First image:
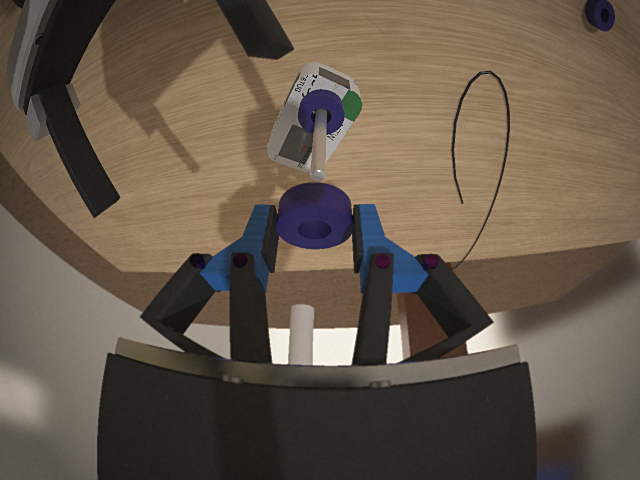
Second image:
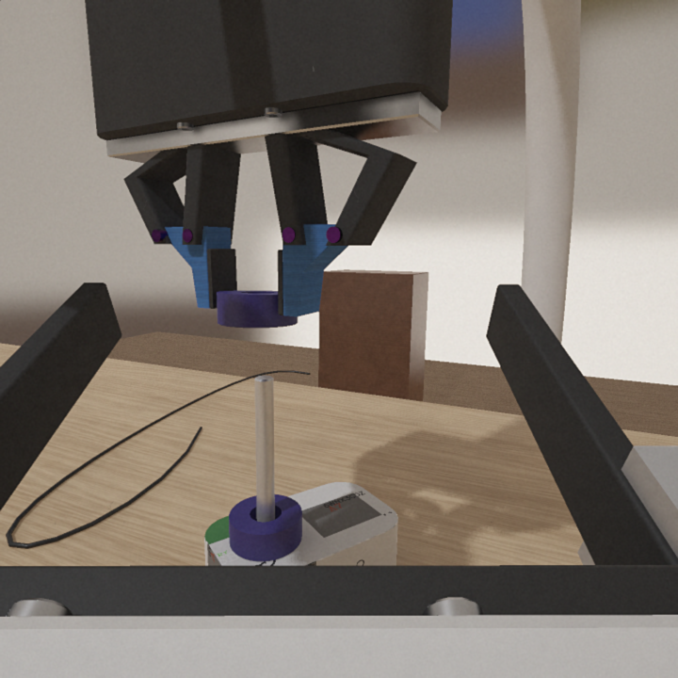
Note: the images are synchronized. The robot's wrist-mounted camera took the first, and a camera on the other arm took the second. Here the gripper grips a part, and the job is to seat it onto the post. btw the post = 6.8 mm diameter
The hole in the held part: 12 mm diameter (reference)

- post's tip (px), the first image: (317, 176)
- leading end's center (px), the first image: (315, 206)
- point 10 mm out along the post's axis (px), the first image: (316, 192)
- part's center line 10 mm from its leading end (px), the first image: (314, 228)
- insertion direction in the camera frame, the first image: [0.00, -0.83, 0.56]
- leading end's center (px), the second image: (258, 323)
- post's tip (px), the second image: (264, 377)
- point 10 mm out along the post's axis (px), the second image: (263, 350)
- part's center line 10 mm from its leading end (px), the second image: (258, 294)
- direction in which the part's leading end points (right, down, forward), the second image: [-0.02, 0.99, 0.13]
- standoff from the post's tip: 20 mm
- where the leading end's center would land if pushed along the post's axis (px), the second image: (259, 379)
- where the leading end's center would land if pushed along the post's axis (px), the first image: (317, 171)
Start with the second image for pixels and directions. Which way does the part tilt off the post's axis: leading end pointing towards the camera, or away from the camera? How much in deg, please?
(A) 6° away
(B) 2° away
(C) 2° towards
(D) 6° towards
C
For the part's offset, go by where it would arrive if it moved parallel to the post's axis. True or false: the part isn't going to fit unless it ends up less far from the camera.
False
